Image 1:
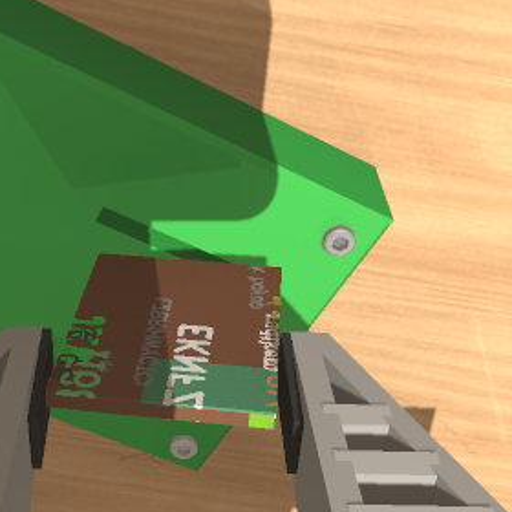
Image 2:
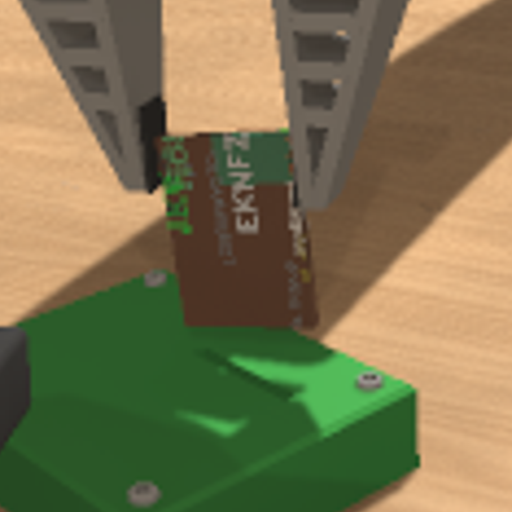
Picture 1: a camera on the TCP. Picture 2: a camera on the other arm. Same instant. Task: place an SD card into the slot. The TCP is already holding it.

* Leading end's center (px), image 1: (189, 266)
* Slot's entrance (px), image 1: (178, 248)
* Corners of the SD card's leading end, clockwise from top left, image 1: (99, 252), (281, 266), (280, 280), (99, 266)
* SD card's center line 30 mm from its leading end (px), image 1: (160, 399)
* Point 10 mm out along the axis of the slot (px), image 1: (179, 291)
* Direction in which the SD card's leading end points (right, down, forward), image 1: [0.14, -0.49, 0.86]
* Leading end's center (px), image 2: (251, 325)
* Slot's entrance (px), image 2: (242, 372)
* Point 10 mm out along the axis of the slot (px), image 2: (237, 318)
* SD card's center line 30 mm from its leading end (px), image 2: (225, 145)
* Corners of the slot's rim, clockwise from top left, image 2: (192, 352), (204, 347), (296, 394), (283, 400)
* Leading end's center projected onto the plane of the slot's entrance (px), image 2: (255, 367)
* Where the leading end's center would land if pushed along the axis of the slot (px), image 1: (188, 234)
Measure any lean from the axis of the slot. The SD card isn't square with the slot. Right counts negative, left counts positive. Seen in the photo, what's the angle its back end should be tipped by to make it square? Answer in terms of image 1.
-6.5°
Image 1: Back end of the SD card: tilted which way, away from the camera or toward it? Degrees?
Toward the camera, 7.0°
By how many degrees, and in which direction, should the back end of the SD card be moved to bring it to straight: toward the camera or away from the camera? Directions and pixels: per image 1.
7.0°, away from the camera
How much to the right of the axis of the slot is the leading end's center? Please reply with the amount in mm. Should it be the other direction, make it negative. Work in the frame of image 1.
+1.4
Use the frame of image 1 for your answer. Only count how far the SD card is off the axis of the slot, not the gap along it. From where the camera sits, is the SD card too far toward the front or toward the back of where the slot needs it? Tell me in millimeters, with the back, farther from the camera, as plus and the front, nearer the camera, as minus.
-2.4 mm
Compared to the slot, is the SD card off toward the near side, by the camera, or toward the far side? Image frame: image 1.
Toward the near side, 2.4 mm.
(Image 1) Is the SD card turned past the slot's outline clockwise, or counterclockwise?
counterclockwise
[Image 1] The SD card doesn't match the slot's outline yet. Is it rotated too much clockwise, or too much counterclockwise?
It's rotated too much counterclockwise.
